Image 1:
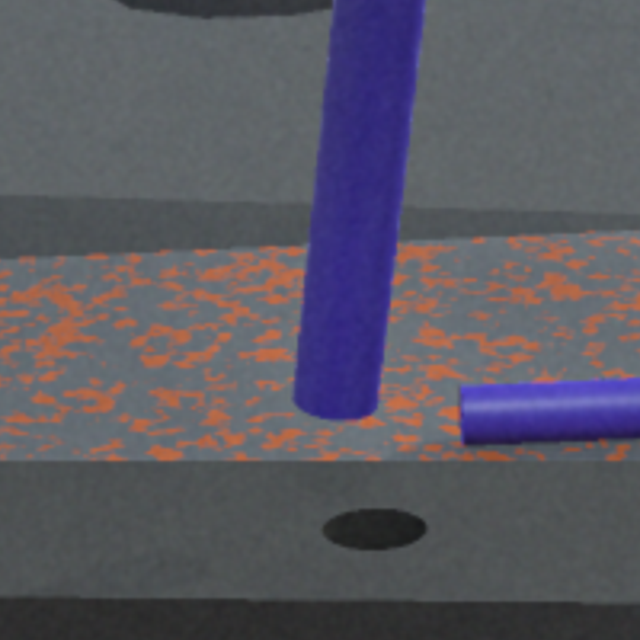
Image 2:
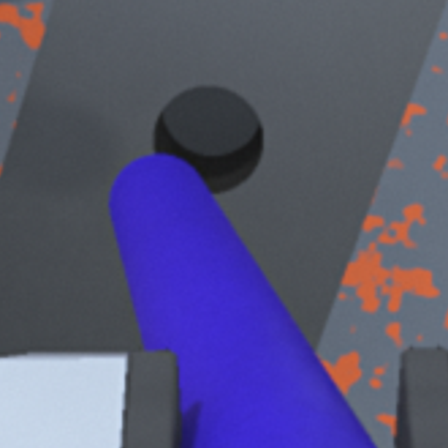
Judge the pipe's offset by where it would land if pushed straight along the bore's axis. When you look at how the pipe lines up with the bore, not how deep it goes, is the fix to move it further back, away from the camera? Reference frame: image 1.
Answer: No
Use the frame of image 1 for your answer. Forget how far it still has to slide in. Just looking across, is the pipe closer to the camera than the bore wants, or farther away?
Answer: farther away
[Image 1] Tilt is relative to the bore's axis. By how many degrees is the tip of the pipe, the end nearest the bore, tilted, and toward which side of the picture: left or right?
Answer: 7.5° to the left
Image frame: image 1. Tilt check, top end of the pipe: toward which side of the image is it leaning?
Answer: Right
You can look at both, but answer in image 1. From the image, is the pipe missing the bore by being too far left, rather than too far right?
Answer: Yes
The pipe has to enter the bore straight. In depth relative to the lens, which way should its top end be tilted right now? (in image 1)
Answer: Away from the lens
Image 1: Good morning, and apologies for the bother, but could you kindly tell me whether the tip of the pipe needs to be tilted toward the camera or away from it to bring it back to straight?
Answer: Toward
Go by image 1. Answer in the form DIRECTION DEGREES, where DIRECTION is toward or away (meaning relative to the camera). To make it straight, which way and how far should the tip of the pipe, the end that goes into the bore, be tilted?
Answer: toward 6.0
